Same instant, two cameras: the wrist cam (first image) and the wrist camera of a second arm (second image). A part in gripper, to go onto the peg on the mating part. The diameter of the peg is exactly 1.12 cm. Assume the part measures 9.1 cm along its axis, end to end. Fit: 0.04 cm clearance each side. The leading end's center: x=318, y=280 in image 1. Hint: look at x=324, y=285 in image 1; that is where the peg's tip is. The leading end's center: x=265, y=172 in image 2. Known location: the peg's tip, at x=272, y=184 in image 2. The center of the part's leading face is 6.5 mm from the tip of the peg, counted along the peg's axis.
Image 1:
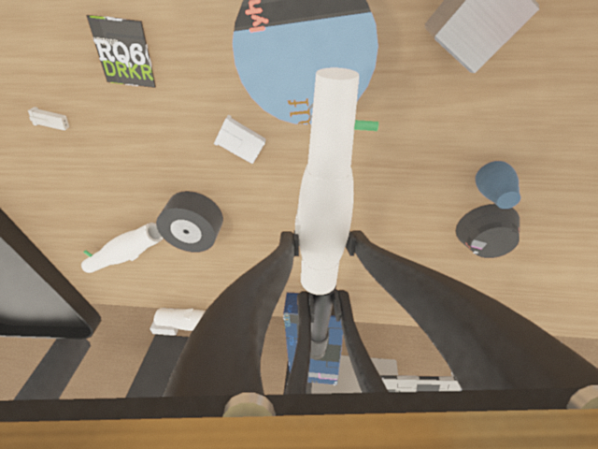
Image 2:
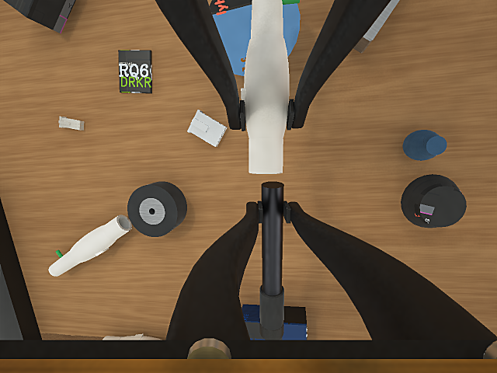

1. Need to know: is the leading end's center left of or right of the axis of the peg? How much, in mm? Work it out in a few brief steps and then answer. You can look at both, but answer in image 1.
Leading end at x=318, y=280, peg at x=324, y=285
Gap along the axis ≈ 6.5 mm
Pushed straight on, it lands at x=317, y=287
Its miss has a component of 6.6 px left
Scale that way ≈ 2.06 px/mm
Offset = 6.6 / 2.06 = 3.2 mm
Final answer: 3.2 mm left
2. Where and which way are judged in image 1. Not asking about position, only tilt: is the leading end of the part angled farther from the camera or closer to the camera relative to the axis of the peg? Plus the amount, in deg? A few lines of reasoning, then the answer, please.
If it were straight, the part would be seen about 30° from end-on
It's seen about 41° from end-on
Its back end leans 41 - 30 = 11° farther from the camera, so its leading end points closer to the camera
Final answer: 11 degrees closer
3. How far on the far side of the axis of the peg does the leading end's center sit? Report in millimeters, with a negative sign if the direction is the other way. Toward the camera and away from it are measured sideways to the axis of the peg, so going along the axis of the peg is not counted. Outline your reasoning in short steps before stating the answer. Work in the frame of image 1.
Image 1: leading end at x=318, y=280, peg at x=324, y=285
Image 2: leading end at x=265, y=172, peg at x=272, y=184
Let g be the gap along the axis, d the offset away from image 1's camera, and s the offset to the right in image 1
s ≈ -3.2 mm
In image 1 it looks 1.6 mm out along the axis: 0.49 g + 0.87 d + 0.02 s = 1.6
In image 2 it looks 5.7 mm out along the axis: 0.95 g + 0.31 d - 0.04 s = 5.7
Solving: g = 6.4 mm, d = -1.7 mm
Final answer: -1.7
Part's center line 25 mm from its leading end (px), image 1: x=322, y=241
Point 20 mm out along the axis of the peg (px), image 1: x=328, y=263
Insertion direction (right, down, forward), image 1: [-0.01, 0.63, 0.78]
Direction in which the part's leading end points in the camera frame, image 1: [-0.02, 0.76, 0.64]
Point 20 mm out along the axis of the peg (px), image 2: x=272, y=144
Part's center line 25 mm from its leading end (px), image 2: x=266, y=119
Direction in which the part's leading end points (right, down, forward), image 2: [0.00, 0.99, 0.14]
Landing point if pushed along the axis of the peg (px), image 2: x=265, y=185
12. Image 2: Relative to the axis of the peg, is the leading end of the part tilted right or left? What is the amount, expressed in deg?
0 degrees
